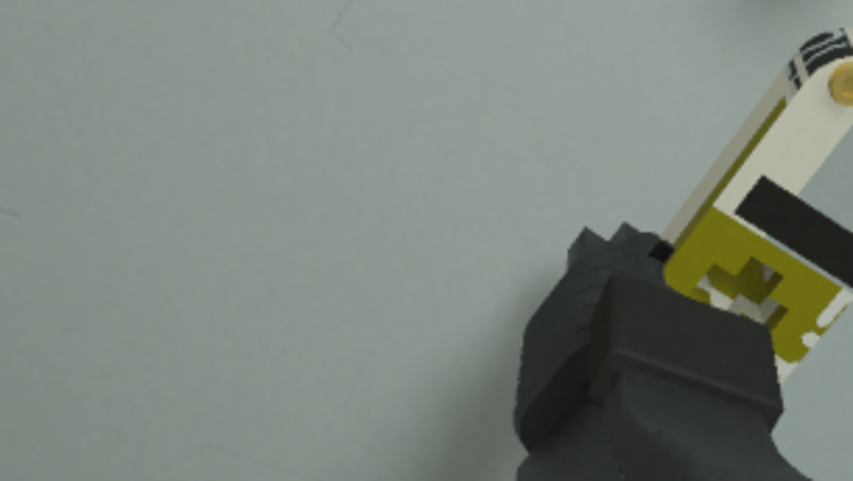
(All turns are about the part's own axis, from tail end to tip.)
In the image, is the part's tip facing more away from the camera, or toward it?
away
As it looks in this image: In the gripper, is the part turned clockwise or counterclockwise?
clockwise
